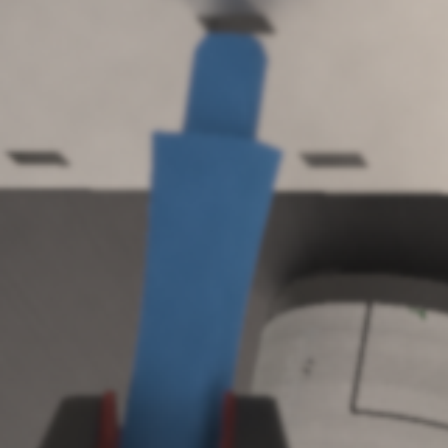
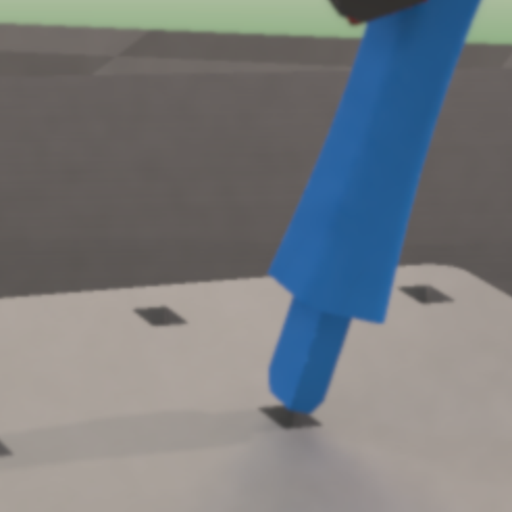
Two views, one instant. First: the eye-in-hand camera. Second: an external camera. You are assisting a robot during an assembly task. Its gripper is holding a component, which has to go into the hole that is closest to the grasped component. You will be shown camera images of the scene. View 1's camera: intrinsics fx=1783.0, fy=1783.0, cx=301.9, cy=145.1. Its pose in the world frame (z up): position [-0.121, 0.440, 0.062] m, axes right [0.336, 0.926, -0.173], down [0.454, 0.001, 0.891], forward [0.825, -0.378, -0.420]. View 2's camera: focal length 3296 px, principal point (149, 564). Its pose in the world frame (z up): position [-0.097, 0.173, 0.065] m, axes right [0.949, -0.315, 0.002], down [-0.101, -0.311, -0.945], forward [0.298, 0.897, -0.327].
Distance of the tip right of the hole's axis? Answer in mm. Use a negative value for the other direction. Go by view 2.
0.0
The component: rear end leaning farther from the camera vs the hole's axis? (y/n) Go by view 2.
Yes
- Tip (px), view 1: (233, 36)
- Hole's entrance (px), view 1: (236, 24)
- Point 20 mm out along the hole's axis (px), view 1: (183, 267)
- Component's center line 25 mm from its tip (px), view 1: (184, 366)
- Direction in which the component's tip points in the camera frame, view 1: [0.14, -0.98, 0.13]
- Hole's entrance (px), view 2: (290, 416)
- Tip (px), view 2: (290, 402)
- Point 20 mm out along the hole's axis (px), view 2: (294, 139)
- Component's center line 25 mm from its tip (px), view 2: (402, 68)
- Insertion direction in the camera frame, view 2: [0.00, 0.95, 0.33]
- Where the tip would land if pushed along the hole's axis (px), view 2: (289, 416)
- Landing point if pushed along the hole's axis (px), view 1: (236, 24)
